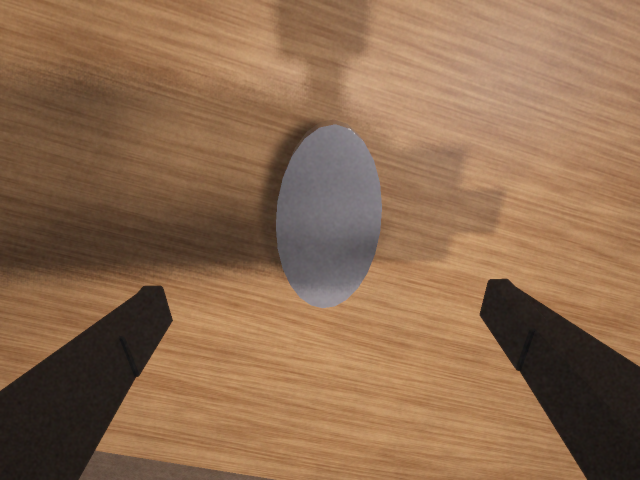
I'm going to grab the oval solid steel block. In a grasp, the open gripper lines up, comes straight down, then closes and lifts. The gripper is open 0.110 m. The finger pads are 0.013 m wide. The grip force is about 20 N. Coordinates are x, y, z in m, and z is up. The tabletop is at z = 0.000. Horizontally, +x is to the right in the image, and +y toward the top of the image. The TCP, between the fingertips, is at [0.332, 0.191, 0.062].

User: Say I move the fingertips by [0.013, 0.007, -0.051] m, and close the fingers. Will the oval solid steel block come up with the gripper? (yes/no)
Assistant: yes
